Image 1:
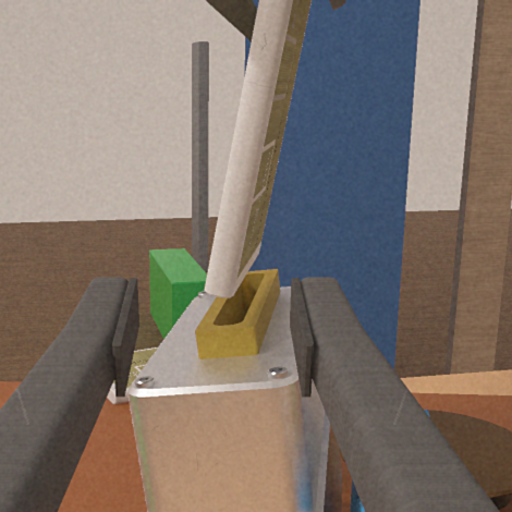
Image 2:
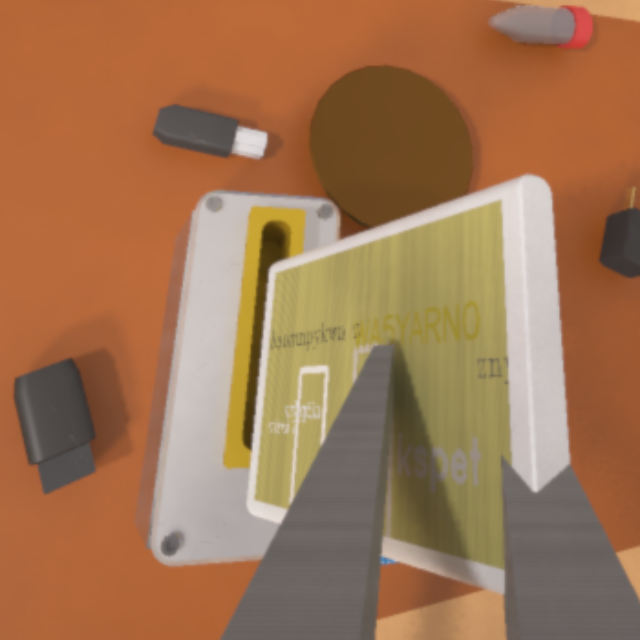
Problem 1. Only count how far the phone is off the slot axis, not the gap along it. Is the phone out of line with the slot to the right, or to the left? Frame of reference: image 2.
right

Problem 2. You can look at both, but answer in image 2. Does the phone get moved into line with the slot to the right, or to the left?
left

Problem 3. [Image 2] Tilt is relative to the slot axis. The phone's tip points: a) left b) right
a

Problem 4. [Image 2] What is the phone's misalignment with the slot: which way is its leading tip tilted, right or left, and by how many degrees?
Left, 18 degrees

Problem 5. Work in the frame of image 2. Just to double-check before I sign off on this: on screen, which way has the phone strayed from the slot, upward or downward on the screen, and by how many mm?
Downward, 15 mm

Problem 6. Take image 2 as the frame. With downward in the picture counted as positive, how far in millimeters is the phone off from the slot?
+15 mm
